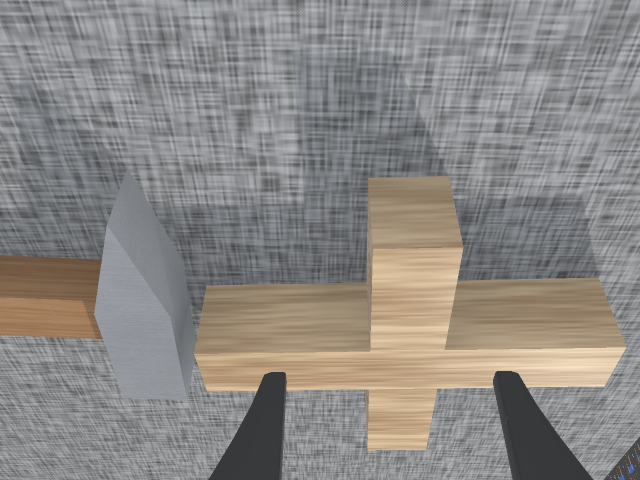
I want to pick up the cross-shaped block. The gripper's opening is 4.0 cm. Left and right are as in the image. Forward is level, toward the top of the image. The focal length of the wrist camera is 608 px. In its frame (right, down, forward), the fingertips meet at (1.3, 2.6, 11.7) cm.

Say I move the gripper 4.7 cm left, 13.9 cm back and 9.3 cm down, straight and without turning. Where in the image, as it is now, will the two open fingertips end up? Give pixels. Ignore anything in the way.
(207, 358) and (293, 358)

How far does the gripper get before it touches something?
About 13.1 cm
